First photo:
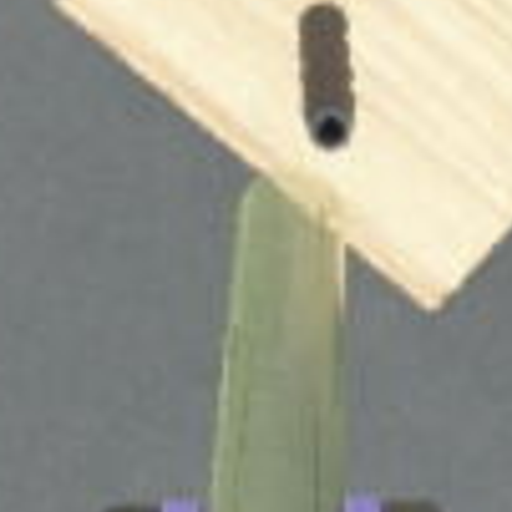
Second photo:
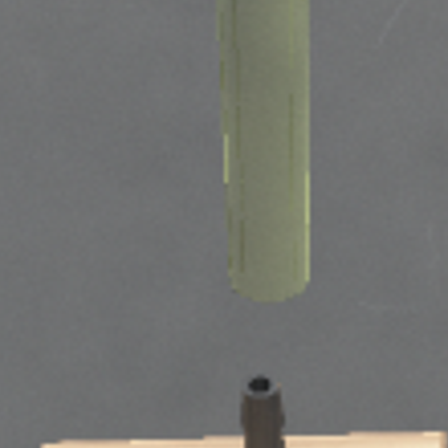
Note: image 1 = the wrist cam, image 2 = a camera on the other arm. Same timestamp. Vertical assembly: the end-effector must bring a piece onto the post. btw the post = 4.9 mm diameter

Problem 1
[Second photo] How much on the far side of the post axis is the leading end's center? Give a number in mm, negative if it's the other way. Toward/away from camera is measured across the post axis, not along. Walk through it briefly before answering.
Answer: The second photo: leading end at (269,278), post at (260,385)
The first photo: leading end at (291,216), post at (330,130)
Let g be the gap along the axis, d the offset away from the second photo's camera, and s the offset to the right in the second photo
s ≈ 1.7 mm
In the second photo it looks 11.0 mm out along the axis: 0.71 g + 0.7 d = 11.0
In the first photo it looks -3.6 mm across the axis (right is positive): -0.67 d - 0.74 s = -3.6
Solving: g = 12.0 mm, d = 3.5 mm
=> 3.5

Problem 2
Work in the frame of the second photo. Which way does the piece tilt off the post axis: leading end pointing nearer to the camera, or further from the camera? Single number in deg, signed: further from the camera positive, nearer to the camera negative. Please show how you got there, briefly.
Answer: If it were straight, the piece would be seen about 48° from end-on
It's seen about 49° from end-on
Its back end leans 49 - 48 = 1° further from the camera, so its leading end points nearer to the camera
=> -1

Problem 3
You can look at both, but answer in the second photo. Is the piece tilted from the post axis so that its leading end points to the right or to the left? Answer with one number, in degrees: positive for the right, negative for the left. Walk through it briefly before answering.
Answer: Leading end at (269,278)
30 mm back along its center line: (262,31)
If it were straight, that would be at (253,36)
The difference has a component of 9.6 px to the right
At about 10.61 px/mm, that's 9.6 / 10.61 = 0.9 mm
Its back end leans asin(0.9 / 30) = 2° that way, so its leading end points to the left
=> -2

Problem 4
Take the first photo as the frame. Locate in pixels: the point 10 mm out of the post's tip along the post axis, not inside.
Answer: (334,184)

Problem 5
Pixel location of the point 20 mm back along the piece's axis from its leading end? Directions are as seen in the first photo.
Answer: (284,350)

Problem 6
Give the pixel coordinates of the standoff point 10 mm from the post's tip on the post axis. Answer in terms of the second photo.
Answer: (255,316)

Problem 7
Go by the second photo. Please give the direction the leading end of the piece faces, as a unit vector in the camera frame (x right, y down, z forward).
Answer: [-0.01, 0.62, 0.79]

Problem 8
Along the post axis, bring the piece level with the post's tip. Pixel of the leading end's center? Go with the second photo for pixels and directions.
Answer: (274,362)

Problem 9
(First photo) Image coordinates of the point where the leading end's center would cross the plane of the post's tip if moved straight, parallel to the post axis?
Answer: (289,149)
